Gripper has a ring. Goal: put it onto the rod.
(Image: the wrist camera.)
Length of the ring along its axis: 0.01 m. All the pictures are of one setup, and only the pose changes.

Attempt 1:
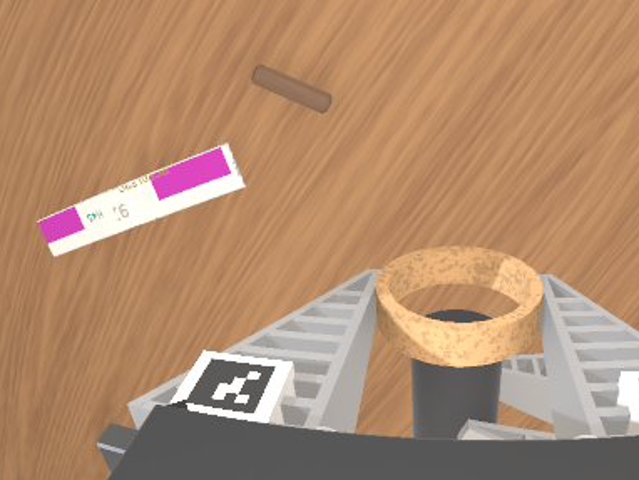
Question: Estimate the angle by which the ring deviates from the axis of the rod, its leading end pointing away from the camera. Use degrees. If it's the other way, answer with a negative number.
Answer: 1.5

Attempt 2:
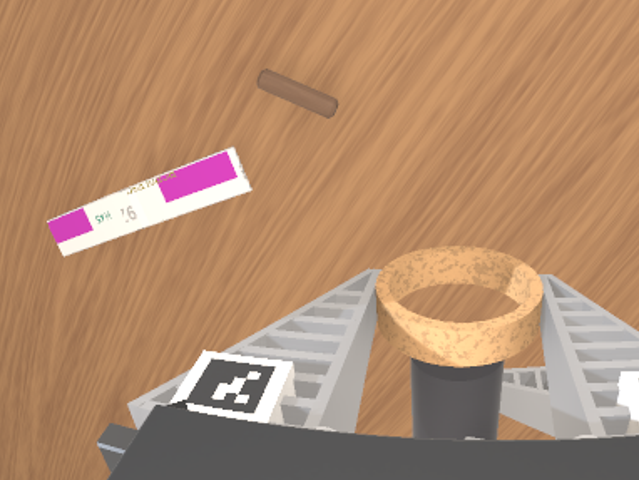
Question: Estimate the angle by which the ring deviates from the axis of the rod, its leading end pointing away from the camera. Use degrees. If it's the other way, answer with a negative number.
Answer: 0.0

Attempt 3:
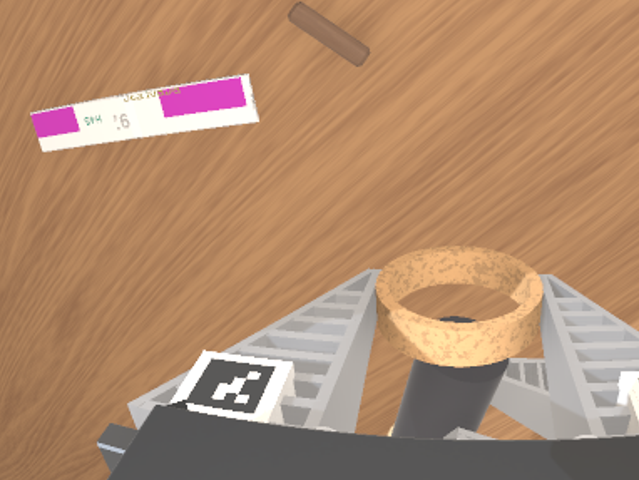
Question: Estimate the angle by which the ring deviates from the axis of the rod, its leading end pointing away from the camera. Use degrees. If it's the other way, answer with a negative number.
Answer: -5.7

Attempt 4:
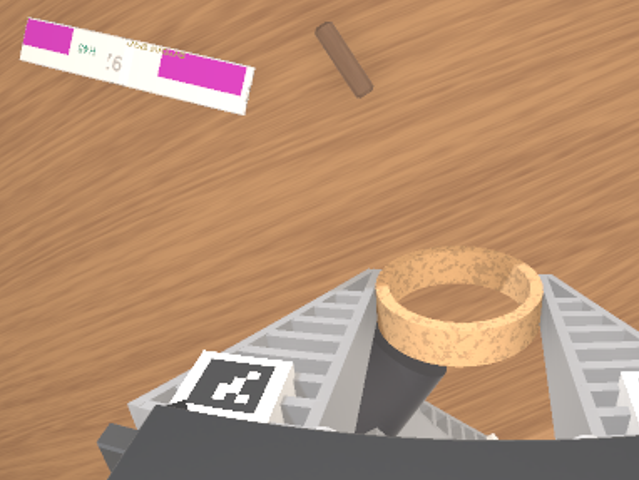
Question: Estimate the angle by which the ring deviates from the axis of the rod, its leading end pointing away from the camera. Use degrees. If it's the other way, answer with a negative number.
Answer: 20.9

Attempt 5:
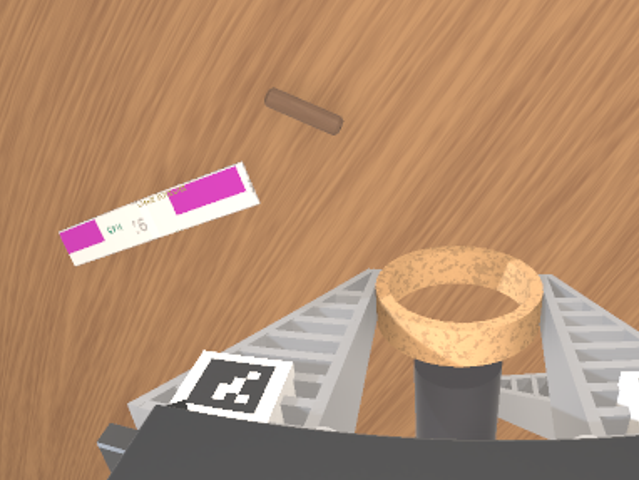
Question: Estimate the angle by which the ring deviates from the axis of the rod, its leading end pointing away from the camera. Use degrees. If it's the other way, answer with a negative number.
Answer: 0.0

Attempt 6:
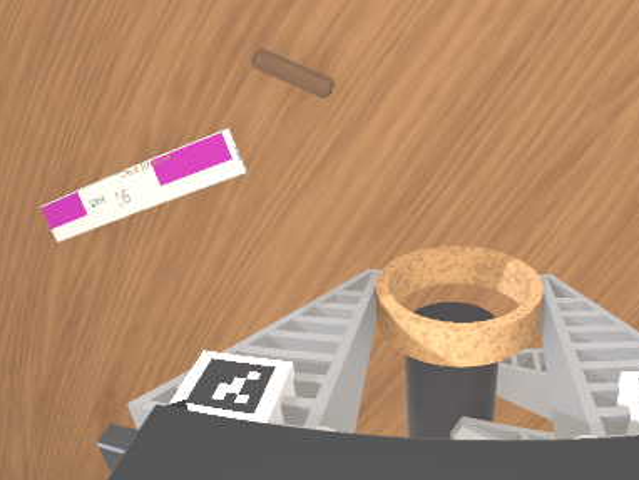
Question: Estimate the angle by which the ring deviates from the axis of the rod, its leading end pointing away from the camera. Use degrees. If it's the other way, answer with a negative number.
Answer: 0.0

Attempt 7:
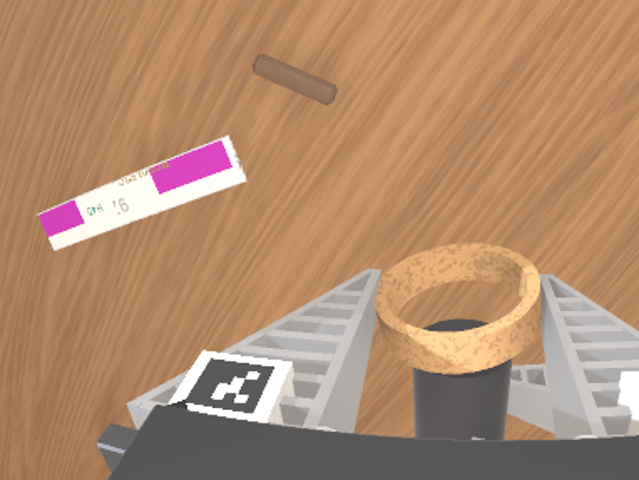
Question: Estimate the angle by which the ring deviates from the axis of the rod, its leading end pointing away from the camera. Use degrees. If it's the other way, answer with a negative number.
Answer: 4.9

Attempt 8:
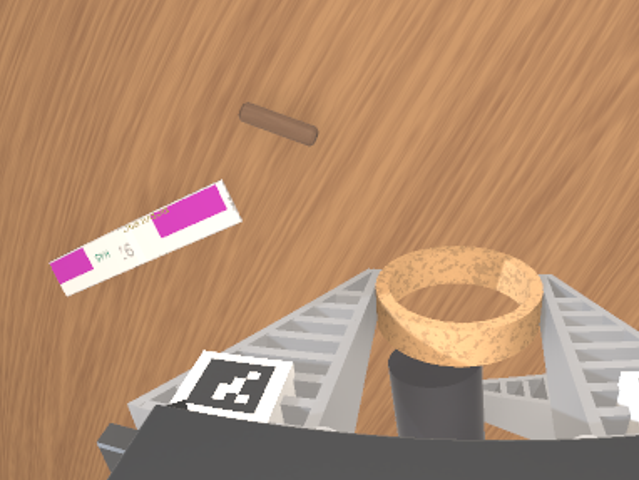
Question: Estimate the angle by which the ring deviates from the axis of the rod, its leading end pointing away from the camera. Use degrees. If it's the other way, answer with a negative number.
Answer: 3.7
